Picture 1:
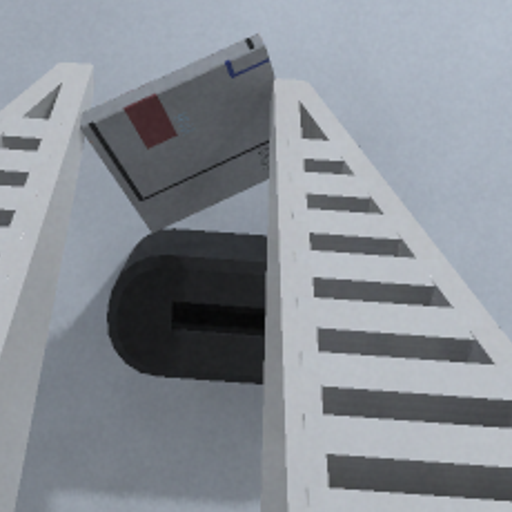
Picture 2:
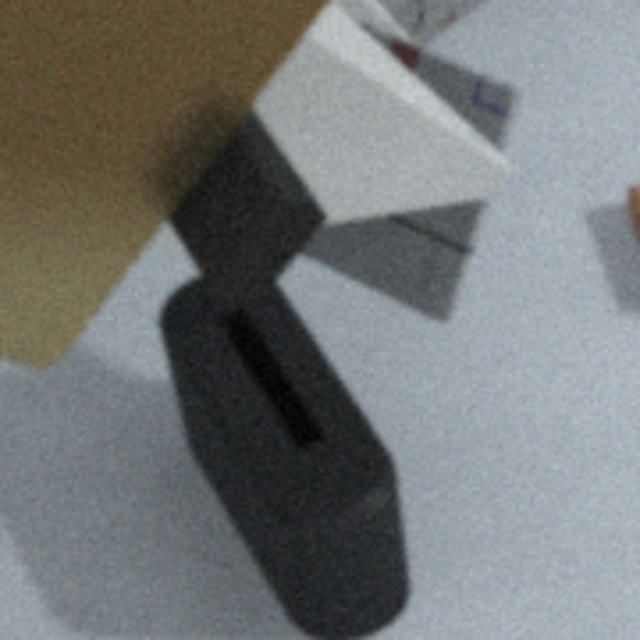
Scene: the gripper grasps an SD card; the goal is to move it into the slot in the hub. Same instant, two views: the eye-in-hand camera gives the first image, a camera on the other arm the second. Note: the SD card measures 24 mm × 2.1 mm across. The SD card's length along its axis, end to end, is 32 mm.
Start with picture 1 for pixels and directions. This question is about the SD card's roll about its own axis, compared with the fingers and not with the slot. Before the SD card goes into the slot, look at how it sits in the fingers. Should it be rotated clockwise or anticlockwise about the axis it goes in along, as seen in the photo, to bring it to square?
It should be rotated clockwise.

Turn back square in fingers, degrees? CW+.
+25°

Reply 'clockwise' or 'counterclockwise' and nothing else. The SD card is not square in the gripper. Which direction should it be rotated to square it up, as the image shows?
clockwise

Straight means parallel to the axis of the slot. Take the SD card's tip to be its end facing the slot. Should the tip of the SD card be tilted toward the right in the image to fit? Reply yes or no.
no

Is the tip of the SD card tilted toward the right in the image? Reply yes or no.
yes

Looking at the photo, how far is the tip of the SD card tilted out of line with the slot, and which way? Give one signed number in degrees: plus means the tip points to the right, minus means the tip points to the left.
12°

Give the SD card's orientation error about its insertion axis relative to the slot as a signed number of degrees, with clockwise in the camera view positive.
-29°

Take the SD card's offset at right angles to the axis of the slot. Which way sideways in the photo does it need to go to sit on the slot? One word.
right

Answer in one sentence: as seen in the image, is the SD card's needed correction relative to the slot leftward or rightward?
Its needed correction is rightward.

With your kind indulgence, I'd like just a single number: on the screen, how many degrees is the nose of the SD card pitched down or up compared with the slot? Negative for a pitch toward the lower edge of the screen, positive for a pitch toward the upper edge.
-31°

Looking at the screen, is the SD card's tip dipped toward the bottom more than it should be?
Yes

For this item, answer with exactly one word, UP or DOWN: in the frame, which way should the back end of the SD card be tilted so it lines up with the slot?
DOWN

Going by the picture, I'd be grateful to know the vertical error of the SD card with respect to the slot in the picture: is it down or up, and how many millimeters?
Up, 18.7 mm

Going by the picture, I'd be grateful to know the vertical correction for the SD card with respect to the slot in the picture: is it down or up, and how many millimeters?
Down, 18.7 mm
